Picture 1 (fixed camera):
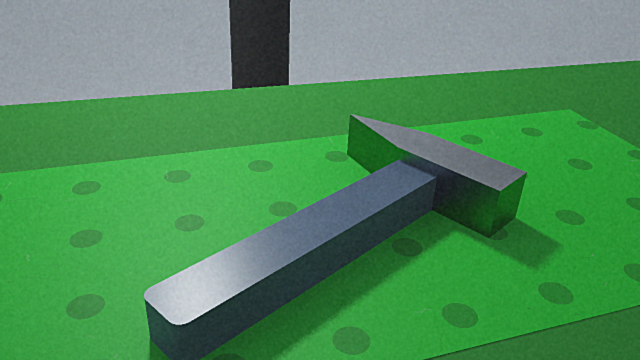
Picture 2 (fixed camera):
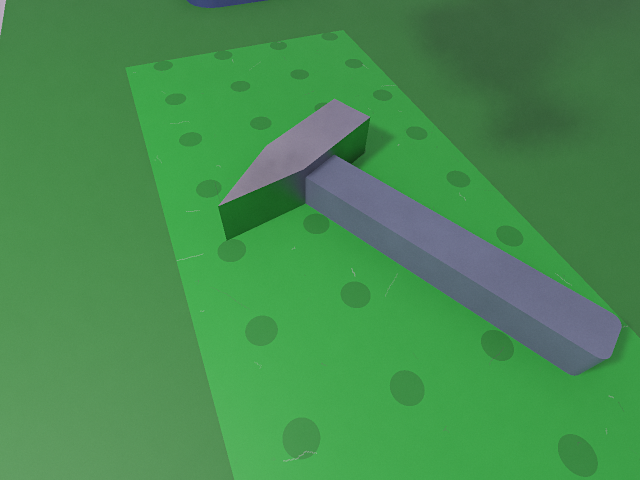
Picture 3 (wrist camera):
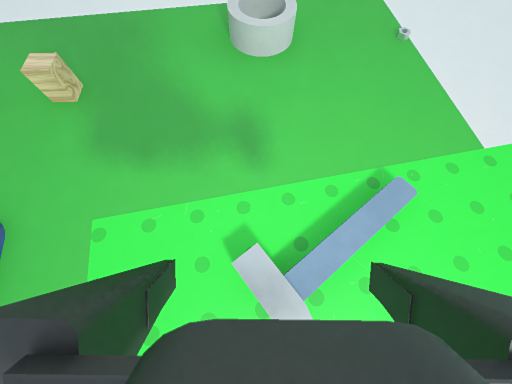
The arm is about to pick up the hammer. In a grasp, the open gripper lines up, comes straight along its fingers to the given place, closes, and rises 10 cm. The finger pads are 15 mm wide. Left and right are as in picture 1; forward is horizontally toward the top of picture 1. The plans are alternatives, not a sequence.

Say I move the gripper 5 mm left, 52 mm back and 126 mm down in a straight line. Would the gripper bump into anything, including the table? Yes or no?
Yes

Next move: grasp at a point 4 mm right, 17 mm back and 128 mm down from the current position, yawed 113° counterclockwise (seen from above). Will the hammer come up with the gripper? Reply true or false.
false

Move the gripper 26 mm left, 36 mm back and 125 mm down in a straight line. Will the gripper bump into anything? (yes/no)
yes
